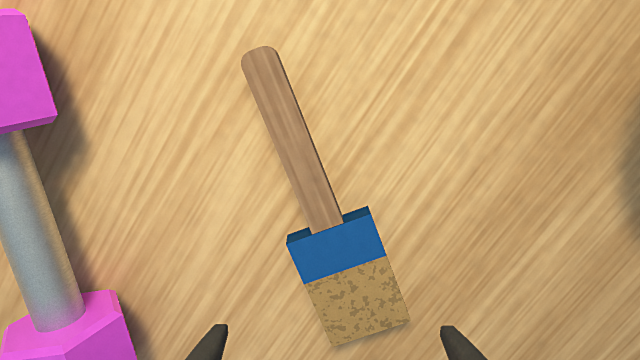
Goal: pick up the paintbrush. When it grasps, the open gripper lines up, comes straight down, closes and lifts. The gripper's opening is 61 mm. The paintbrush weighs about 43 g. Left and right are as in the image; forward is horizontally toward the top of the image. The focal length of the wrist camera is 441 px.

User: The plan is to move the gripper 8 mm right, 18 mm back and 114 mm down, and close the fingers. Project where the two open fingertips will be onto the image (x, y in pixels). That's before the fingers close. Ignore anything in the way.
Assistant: (284, 229) and (395, 230)

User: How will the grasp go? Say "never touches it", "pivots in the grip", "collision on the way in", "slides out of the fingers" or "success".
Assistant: success

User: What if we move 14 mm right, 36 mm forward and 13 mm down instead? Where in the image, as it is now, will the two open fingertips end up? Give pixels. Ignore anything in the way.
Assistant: (278, 195) and (486, 197)
